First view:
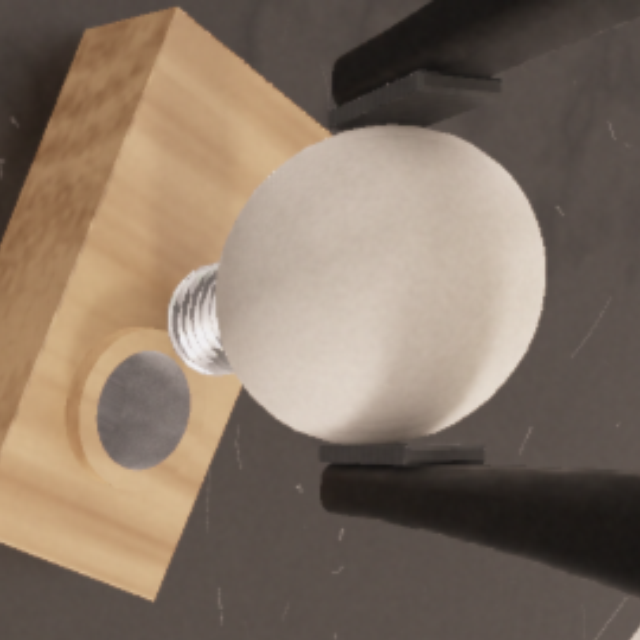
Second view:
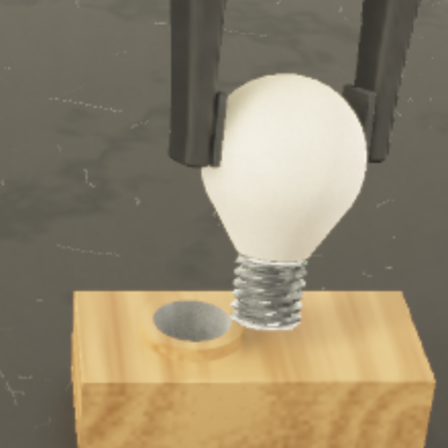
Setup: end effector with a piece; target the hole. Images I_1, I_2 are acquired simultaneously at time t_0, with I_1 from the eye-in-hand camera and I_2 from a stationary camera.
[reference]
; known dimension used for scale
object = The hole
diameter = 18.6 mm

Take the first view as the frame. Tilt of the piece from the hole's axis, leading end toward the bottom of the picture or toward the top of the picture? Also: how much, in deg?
7° down
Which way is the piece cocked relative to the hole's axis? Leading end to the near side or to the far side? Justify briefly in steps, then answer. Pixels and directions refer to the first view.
Leading end at (212, 320)
50 mm back along its center line: (435, 278)
If it were straight, that would be at (499, 348)
The difference has a component of 64.8 px to the near side
At about 5.47 px/mm, that's 64.8 / 5.47 = 11.8 mm
Its tail end leans asin(11.8 / 50) = 14° that way, so its leading end points to the far side
=> Far side
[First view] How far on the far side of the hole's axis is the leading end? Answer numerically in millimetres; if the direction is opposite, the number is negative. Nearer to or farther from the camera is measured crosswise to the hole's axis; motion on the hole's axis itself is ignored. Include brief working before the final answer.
The first view: leading end at (212, 320), hole at (144, 411)
The second view: leading end at (265, 321), hole at (192, 320)
Let g be the gap along the axis, d the offset away from the first view's camera, and s the offset downward in the first view
s ≈ -15.1 mm
In the first view it looks 7.1 mm out along the axis: 0.64 g + 0.77 d + 0.05 s = 7.1
In the second view it looks 1.1 mm out along the axis: 0.85 g - 0.48 d - 0.22 s = 1.1
Solving: g = 2.1 mm, d = 8.4 mm
=> 8.4
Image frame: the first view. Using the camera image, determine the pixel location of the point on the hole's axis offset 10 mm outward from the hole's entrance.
(187, 420)
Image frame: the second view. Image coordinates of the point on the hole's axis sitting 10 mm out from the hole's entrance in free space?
(194, 284)
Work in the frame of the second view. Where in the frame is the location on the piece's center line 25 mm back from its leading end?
(276, 218)
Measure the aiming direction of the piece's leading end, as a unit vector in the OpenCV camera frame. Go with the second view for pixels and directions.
[-0.08, 0.94, 0.34]
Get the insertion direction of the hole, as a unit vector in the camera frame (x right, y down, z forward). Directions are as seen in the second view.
[-0.05, 0.81, 0.58]
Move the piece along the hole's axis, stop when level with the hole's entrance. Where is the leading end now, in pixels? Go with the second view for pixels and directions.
(264, 329)
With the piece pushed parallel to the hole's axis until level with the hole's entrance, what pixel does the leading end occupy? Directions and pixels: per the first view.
(202, 320)
